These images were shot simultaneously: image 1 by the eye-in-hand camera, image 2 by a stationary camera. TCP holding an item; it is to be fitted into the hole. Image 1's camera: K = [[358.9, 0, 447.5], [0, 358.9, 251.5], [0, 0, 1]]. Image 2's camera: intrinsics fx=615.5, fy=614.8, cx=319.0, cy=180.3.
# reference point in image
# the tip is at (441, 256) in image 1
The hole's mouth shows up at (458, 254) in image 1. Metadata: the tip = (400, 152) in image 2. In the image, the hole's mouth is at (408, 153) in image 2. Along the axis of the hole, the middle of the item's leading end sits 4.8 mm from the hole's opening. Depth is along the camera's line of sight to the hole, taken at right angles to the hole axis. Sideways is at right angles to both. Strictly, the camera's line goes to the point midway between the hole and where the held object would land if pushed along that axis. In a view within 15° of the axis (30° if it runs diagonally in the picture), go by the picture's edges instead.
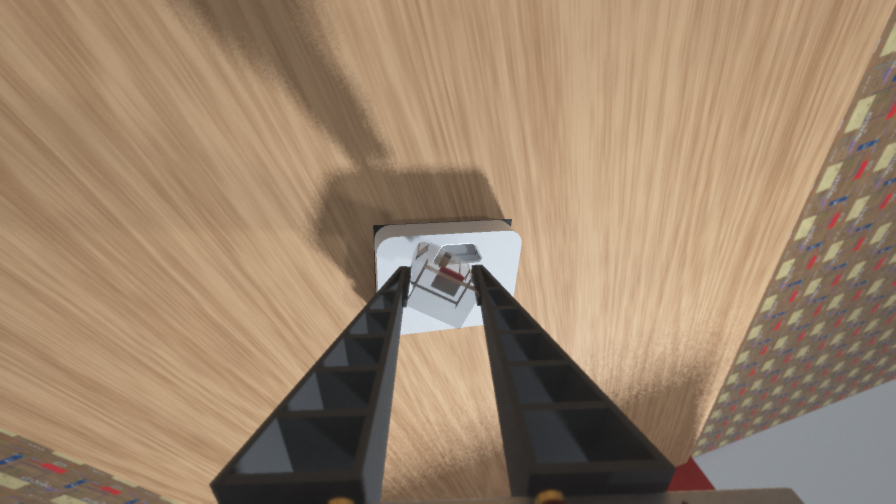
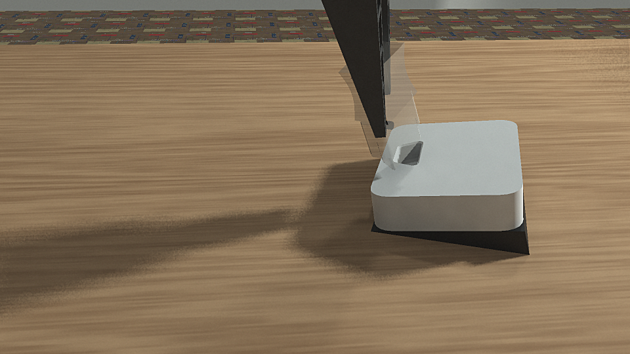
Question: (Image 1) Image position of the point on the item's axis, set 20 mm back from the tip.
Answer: (441, 271)
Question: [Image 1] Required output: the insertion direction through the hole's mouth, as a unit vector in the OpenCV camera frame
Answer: [-0.25, -0.43, 0.87]
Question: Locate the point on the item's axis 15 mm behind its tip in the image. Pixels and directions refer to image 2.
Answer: (391, 125)
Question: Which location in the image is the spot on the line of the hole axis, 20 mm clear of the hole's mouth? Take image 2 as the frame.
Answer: (404, 111)
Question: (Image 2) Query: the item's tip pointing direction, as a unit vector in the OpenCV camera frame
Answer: [0.31, 0.76, 0.58]
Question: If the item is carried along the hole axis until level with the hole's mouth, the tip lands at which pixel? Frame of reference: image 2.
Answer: (401, 162)
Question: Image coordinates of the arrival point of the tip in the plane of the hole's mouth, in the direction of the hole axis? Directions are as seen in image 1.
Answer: (439, 252)
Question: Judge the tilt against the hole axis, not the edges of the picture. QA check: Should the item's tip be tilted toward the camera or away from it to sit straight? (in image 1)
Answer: The tip should be tilted 12° toward the camera.
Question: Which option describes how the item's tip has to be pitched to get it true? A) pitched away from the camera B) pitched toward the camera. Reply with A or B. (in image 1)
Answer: B
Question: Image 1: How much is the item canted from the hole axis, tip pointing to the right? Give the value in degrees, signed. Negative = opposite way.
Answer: 8
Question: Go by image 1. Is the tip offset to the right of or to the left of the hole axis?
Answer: Left
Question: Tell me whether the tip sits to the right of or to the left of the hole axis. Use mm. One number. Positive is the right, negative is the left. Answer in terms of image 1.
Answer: -8.0
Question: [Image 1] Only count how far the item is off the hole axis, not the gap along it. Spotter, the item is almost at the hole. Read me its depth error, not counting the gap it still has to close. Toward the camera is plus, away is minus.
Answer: +6.7 mm
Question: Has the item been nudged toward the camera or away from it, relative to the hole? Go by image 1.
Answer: Toward it
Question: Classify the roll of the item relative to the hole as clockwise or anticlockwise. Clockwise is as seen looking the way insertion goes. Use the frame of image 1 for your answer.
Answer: Clockwise
